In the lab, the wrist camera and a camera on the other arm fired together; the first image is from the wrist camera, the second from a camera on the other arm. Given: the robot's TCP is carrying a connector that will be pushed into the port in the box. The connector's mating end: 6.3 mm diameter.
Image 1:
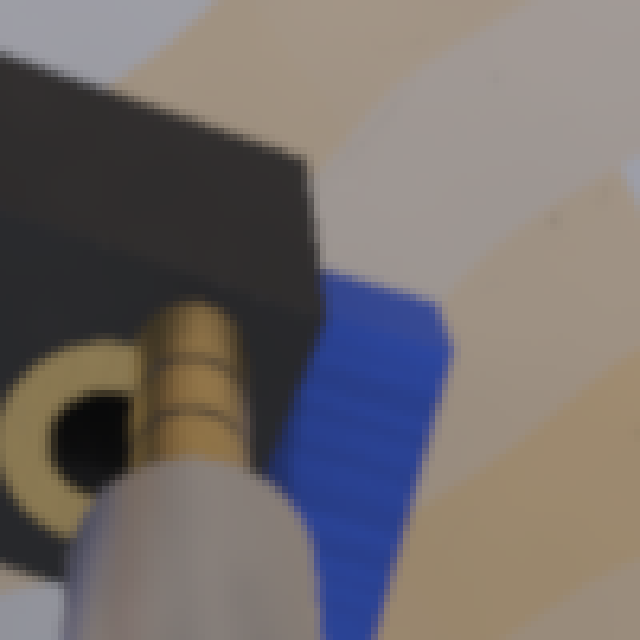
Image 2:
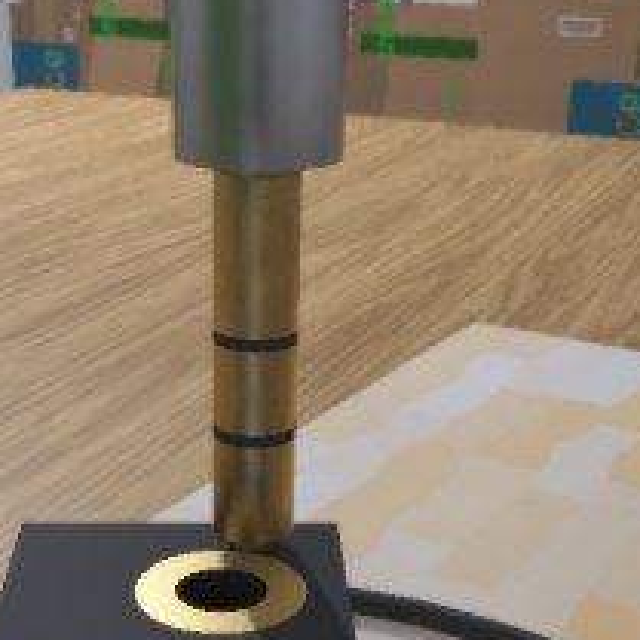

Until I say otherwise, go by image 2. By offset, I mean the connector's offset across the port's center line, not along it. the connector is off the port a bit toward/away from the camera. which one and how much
away, 7.6 mm
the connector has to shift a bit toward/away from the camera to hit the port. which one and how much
toward, 7.6 mm
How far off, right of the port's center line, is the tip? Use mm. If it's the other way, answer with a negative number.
+2.4
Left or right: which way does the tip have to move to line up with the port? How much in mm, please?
left, 2.4 mm
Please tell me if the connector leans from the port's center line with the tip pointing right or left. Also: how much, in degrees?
0.0°
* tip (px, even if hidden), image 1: (190, 348)
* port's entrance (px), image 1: (106, 444)
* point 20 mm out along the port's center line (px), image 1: (96, 593)
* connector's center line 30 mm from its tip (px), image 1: (190, 572)
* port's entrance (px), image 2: (221, 590)
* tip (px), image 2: (253, 537)
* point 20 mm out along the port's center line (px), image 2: (221, 334)
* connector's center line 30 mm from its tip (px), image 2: (258, 156)
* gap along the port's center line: 0.7 mm
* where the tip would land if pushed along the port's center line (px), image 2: (253, 544)
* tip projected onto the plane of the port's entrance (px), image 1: (190, 344)
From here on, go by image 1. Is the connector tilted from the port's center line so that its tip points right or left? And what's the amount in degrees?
0.0°
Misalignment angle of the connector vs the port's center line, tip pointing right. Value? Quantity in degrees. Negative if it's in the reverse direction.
0.0
